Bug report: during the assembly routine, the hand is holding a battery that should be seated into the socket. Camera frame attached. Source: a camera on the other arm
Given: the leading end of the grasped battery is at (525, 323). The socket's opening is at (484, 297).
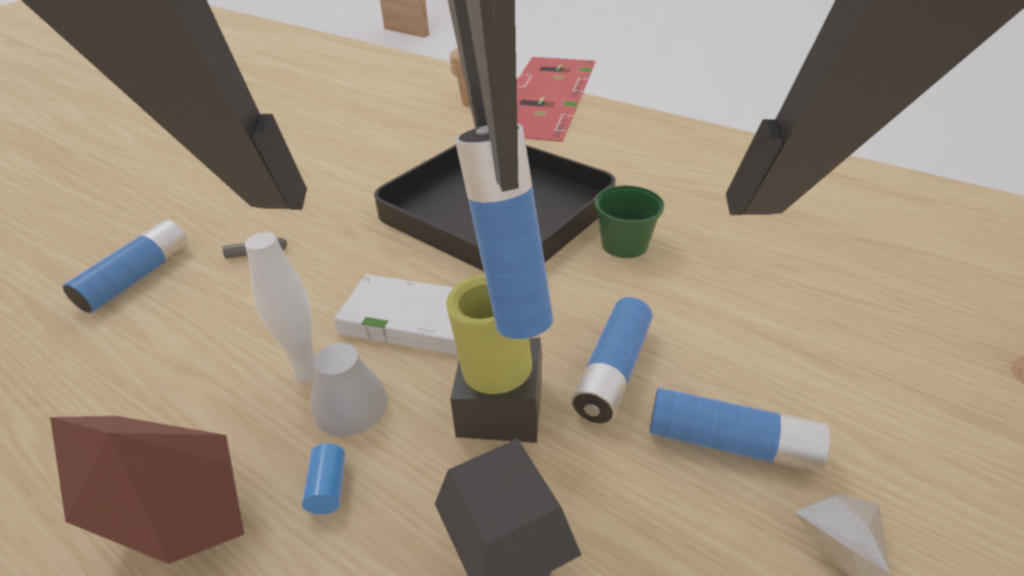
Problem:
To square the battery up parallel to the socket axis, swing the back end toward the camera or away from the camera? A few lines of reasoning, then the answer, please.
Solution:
If it were straight, the battery would be seen about 48° from end-on
It's seen about 58° from end-on
Its back end leans 58 - 48 = 10° away from the camera, so its tip points toward the camera
=> toward
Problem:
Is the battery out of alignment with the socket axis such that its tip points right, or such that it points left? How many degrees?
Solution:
right, 2°
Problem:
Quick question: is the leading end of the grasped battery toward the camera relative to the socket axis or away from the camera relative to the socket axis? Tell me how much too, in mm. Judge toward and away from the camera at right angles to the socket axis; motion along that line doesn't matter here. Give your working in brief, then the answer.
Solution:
Tip at (525, 323), socket at (484, 297)
Gap along the axis ≈ 5.3 mm
Pushed straight in, it lands at (526, 333)
Its miss has a component of 42.9 px toward the camera
Scale that way ≈ 1.72 px/mm
Offset = 42.9 / 1.72 = 24.9 mm
=> toward, 24.9 mm
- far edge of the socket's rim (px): (482, 280)
